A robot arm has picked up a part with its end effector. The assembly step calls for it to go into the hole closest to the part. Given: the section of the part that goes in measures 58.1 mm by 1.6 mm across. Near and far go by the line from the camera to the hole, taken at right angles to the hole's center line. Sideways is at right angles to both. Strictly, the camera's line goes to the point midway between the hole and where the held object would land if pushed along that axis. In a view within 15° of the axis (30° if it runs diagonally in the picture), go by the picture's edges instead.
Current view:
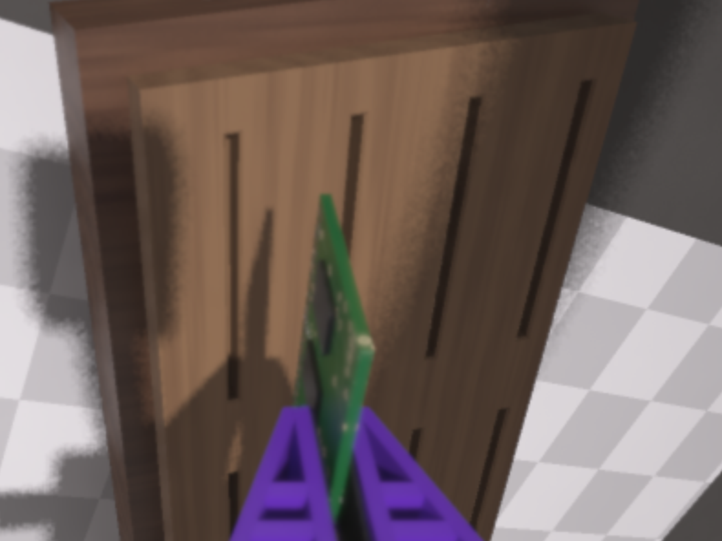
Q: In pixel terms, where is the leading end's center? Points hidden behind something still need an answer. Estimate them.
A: (303, 349)
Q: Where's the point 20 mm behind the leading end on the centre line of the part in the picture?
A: (319, 437)
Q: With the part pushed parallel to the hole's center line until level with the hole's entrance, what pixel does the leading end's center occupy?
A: (240, 268)
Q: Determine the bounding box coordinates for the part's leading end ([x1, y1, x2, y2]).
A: [284, 198, 330, 460]
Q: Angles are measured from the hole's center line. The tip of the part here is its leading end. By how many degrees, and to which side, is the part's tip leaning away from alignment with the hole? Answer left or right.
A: 18 degrees, right
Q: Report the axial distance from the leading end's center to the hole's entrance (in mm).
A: 30.8
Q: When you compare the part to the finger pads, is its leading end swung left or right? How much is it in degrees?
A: 0°
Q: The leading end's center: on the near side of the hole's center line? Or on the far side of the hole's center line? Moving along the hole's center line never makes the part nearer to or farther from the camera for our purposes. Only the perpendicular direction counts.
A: Near side
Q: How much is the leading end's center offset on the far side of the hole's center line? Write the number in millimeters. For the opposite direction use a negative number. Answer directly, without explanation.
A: -1.8
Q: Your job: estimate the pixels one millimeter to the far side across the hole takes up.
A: 4.1
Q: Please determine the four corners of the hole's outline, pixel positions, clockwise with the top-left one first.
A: (226, 136), (240, 134), (239, 399), (228, 401)
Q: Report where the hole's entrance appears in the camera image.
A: (233, 283)
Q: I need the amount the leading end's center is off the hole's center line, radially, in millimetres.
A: 3.2
